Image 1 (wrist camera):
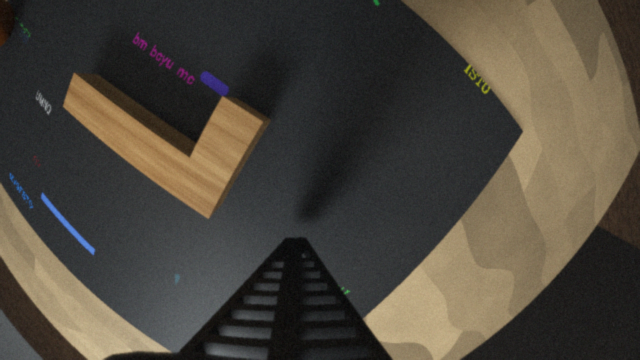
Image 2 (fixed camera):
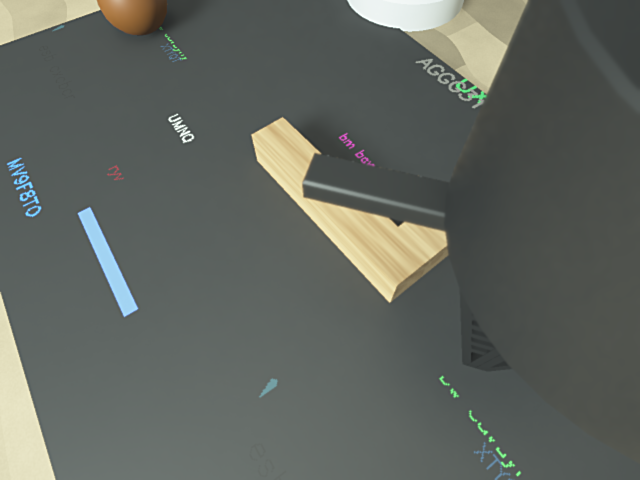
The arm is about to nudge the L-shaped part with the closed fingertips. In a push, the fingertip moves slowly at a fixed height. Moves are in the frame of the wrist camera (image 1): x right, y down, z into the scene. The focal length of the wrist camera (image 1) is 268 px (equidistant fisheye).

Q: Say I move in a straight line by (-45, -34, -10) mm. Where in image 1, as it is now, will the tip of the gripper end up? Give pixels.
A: (200, 171)

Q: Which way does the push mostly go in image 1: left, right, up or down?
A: left

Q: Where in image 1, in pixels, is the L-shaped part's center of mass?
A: (156, 135)

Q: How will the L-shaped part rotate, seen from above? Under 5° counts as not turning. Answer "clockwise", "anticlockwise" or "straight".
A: straight
